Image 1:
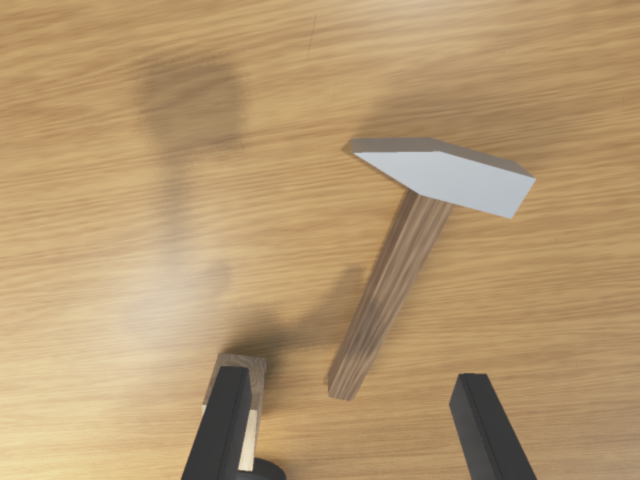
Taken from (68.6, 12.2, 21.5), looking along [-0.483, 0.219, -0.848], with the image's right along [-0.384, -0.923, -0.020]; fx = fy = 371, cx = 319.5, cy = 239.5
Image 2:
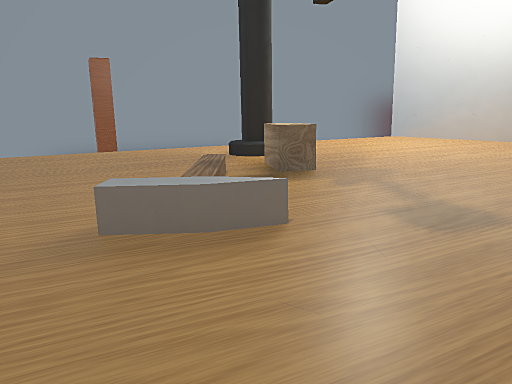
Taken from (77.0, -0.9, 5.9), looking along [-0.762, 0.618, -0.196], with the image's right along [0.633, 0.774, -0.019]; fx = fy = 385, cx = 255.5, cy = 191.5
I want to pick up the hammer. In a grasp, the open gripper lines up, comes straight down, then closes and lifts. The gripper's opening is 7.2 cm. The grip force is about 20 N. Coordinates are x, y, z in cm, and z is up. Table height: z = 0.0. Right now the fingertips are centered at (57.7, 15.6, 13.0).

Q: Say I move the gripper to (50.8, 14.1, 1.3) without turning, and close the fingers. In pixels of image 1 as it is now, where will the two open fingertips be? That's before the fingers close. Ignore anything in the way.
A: (345, 293) and (447, 296)

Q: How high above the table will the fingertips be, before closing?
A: 1.3 cm

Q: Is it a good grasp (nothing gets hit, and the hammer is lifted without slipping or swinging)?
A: No.
